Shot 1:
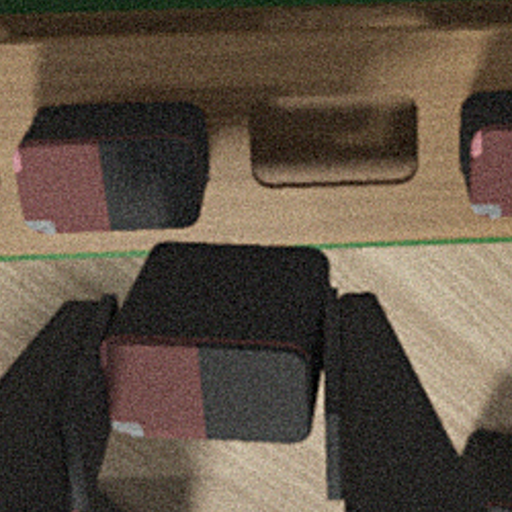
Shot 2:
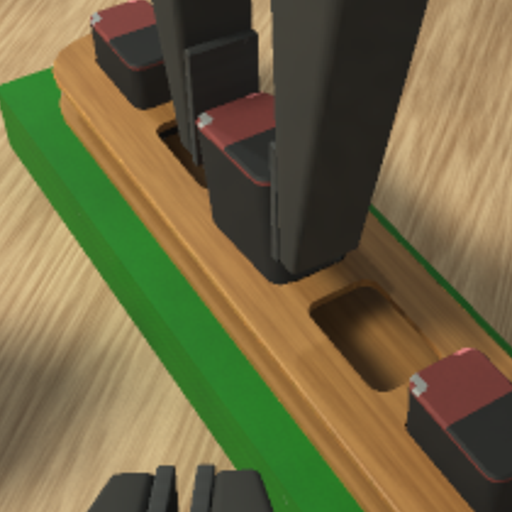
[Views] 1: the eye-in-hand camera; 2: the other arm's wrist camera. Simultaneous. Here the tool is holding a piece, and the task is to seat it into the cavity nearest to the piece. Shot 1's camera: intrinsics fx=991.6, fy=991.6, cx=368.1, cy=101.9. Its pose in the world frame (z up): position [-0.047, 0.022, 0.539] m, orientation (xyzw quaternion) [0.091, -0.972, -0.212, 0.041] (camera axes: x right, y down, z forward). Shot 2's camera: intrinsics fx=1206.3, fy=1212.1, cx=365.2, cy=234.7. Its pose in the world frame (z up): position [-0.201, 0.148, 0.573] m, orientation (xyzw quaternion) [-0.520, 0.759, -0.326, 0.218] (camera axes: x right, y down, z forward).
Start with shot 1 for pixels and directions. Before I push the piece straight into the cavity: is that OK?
No. Tilt the piece's tail end 7 deg to the right, pivoting on its leading end. Shift the piece 12.4 mm to the right and 13.3 mm toward the viewer. Then slide it straight in.
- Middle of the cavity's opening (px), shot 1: (334, 142)
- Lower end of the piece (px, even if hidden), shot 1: (241, 286)
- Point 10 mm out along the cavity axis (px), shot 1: (335, 173)
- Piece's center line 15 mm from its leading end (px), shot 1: (218, 355)
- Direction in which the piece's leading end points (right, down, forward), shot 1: [0.08, -0.42, 0.90]
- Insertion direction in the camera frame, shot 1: [-0.04, -0.42, 0.91]
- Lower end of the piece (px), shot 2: (277, 237)
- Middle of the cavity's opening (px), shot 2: (373, 333)
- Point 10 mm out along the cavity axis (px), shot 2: (374, 296)
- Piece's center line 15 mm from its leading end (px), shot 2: (268, 168)
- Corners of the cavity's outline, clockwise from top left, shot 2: (301, 307), (370, 274), (449, 360), (378, 397)
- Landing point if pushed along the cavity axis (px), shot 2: (282, 314)
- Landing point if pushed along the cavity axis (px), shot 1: (251, 212)
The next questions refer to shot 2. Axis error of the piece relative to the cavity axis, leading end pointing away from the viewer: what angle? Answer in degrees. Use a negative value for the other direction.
-6
